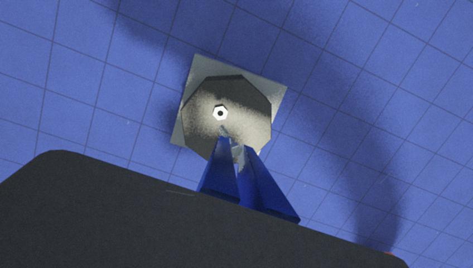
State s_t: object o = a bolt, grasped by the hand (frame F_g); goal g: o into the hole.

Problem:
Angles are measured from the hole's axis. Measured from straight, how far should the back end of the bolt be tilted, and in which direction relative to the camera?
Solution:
8°, toward the camera
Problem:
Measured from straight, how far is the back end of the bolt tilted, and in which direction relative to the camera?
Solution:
8°, away from the camera
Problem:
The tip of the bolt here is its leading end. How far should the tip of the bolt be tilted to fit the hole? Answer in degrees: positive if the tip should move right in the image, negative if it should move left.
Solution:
+16°
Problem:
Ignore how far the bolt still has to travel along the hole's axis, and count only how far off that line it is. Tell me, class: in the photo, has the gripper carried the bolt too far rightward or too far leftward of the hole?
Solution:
It has carried it too far rightward.
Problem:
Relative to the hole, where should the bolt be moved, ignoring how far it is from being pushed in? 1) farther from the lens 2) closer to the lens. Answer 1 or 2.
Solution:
2
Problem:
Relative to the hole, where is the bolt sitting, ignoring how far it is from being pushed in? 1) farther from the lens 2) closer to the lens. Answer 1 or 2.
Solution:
1
